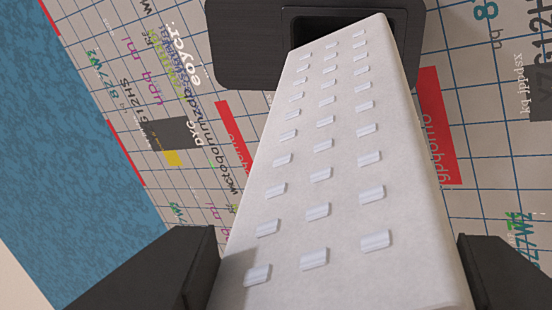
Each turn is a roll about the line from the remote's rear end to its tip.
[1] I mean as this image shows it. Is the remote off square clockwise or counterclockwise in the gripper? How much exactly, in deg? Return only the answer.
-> counterclockwise, 25°
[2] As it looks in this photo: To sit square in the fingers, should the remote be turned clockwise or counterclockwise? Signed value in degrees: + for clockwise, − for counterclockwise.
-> +25
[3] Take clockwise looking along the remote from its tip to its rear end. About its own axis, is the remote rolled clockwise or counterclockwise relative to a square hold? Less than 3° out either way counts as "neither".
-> clockwise
